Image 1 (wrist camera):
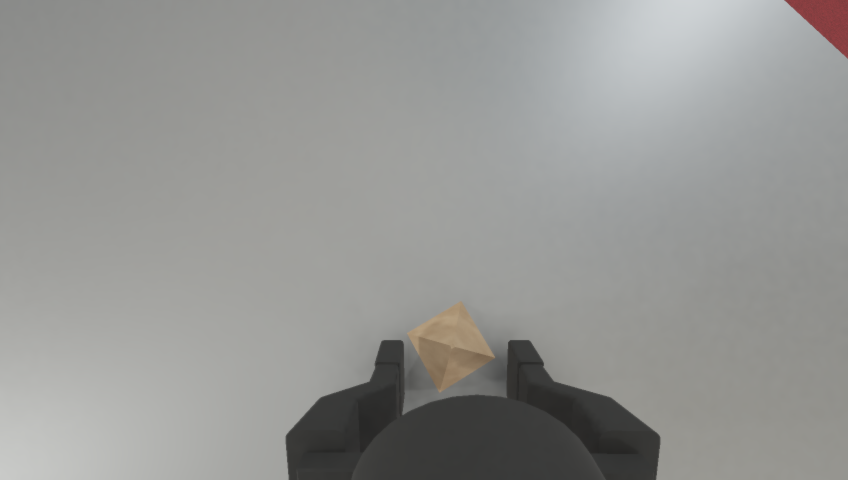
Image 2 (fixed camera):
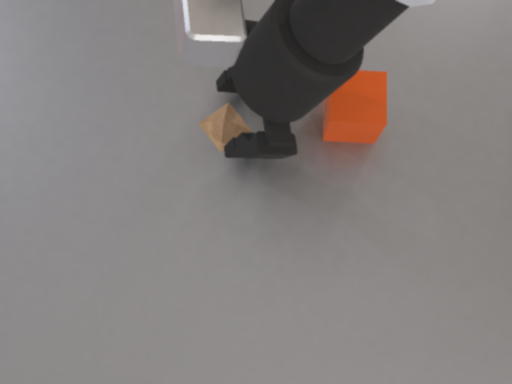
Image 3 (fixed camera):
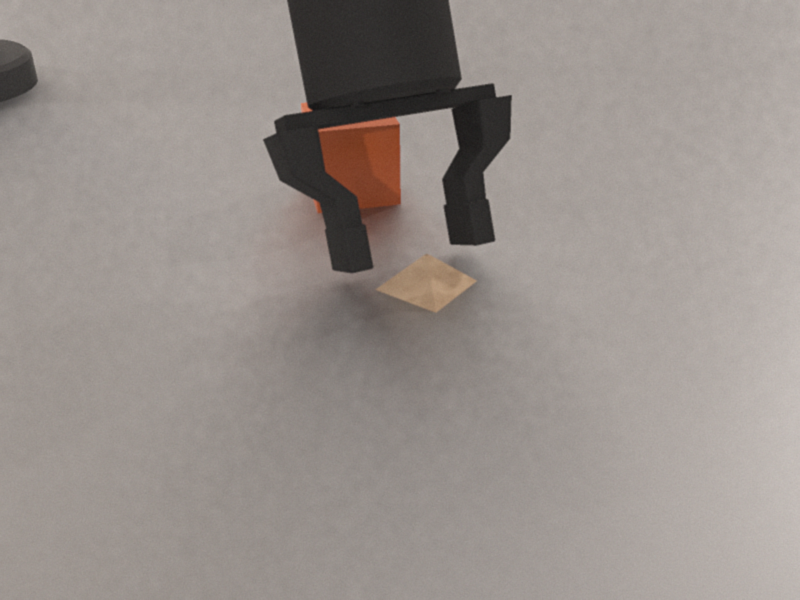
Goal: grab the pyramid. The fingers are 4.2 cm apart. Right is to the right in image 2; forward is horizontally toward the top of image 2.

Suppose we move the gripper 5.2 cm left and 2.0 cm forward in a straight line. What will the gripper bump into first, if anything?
The pyramid
